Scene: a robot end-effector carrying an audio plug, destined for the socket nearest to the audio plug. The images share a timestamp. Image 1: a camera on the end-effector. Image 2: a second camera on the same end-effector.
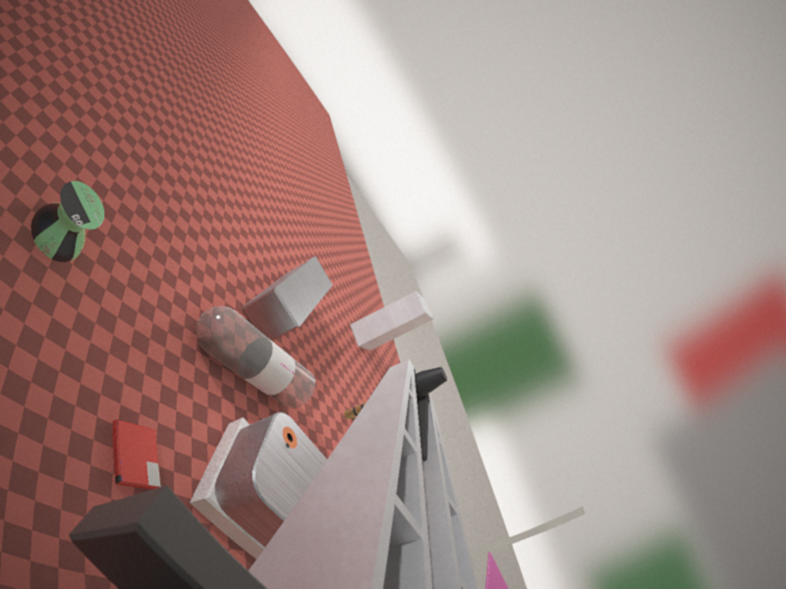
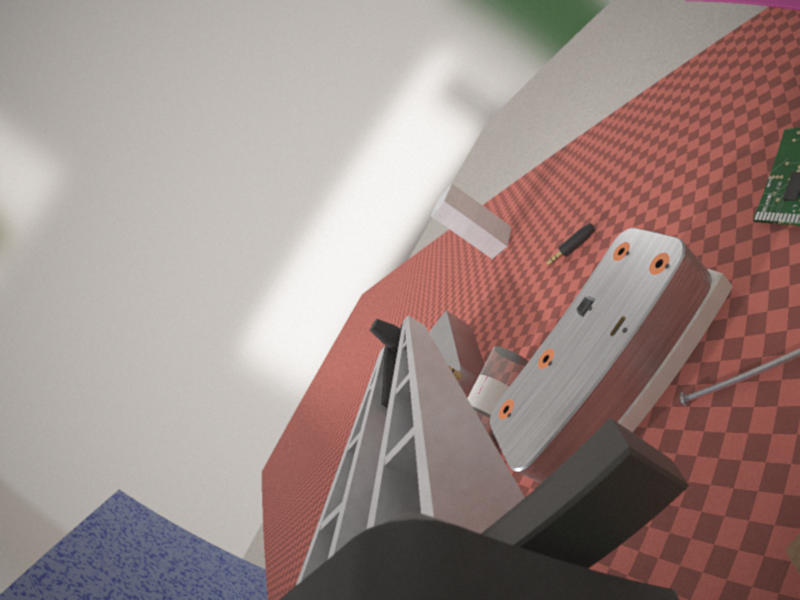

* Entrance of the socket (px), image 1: (289, 437)
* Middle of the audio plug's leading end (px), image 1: (345, 415)
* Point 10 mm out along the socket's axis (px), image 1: (310, 429)
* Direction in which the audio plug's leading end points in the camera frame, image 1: [-0.88, 0.44, 0.20]
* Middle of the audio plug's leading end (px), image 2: (460, 377)
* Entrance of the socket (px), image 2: (506, 409)
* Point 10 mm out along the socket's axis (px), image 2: (488, 398)
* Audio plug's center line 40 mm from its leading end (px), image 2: (374, 325)
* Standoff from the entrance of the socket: 25.2 mm
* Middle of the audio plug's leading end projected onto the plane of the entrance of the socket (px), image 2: (507, 405)
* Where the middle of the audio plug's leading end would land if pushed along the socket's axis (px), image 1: (292, 437)

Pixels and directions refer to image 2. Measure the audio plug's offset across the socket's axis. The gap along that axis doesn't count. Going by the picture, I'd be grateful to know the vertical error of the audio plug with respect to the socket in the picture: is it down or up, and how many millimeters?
Up, 1.7 mm

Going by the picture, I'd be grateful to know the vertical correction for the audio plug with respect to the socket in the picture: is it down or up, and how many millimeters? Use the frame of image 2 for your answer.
Down, 1.7 mm

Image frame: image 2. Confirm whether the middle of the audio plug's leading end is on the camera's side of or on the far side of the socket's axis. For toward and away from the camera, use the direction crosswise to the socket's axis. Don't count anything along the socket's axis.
Far side
